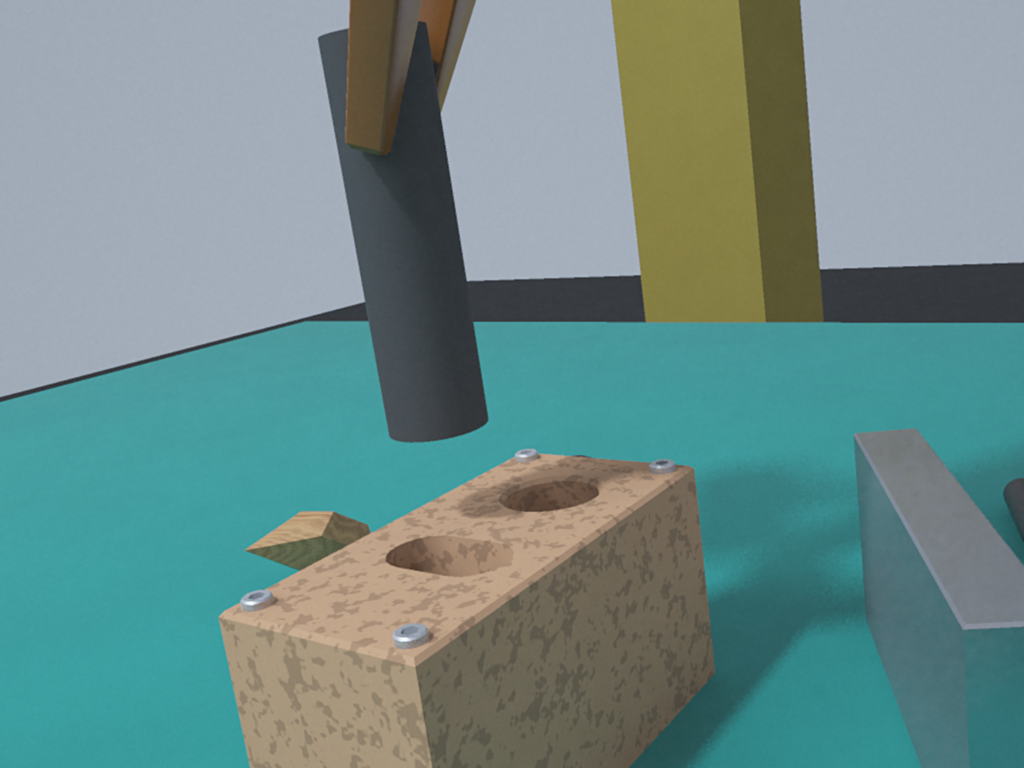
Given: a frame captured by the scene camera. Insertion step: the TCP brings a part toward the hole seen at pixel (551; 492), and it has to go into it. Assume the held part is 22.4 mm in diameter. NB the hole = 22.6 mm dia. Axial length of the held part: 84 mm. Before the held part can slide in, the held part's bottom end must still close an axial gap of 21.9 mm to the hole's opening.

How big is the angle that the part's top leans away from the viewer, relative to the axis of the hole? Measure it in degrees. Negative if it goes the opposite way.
-1
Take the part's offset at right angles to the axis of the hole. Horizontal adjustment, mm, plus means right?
23.1 mm
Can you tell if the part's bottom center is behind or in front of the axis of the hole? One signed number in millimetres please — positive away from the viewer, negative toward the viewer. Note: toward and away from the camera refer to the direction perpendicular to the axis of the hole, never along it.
-8.1
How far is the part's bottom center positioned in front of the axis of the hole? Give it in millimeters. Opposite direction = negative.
8.1
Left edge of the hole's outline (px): (503, 499)
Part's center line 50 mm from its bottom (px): (400, 200)
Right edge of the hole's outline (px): (598, 485)
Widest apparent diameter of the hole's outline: 96 px
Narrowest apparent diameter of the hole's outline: 31 px
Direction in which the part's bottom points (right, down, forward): [0.14, 0.96, 0.22]
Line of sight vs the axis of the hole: 71°
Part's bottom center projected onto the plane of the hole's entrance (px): (453, 519)
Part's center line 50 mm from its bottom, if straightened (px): (403, 200)
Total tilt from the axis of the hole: 1°
